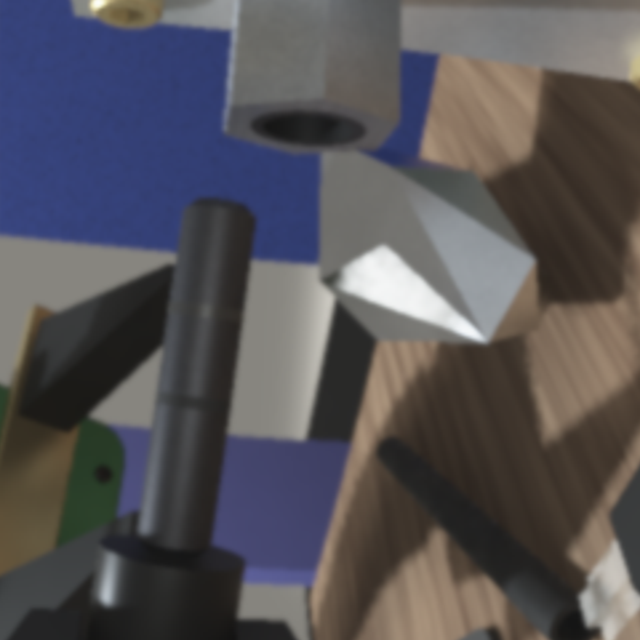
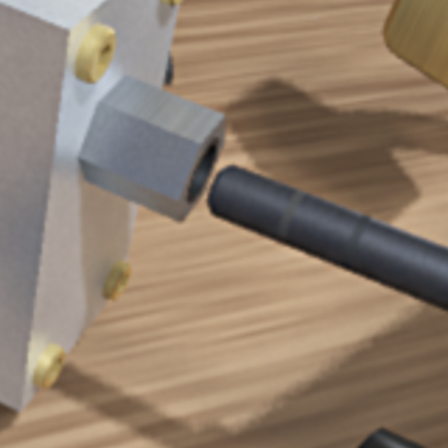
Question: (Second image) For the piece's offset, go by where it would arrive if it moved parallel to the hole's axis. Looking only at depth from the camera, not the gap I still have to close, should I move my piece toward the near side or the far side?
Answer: Toward the far side.

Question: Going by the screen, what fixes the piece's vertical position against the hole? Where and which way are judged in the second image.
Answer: Bring it higher

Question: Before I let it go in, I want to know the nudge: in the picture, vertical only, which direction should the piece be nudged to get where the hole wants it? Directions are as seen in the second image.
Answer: Up

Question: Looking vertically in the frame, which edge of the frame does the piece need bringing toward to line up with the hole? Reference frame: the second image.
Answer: The top edge

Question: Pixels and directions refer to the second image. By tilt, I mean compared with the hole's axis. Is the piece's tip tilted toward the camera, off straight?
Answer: No.

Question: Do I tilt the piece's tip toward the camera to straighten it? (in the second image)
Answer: Yes.

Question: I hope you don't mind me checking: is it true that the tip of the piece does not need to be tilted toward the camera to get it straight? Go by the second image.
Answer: No
